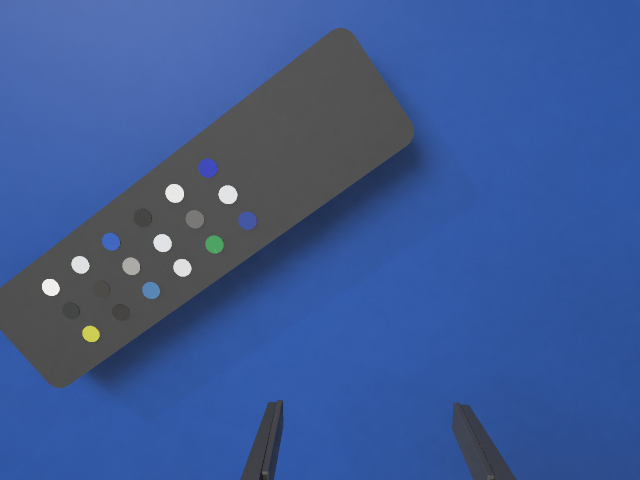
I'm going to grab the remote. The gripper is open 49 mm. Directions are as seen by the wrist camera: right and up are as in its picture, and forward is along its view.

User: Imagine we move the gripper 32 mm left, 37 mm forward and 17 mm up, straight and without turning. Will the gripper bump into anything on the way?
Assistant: No

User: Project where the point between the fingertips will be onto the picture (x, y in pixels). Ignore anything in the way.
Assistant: (271, 329)

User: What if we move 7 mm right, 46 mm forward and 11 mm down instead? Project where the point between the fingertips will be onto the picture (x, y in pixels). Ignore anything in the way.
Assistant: (372, 395)

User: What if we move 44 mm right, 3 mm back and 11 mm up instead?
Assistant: (525, 379)
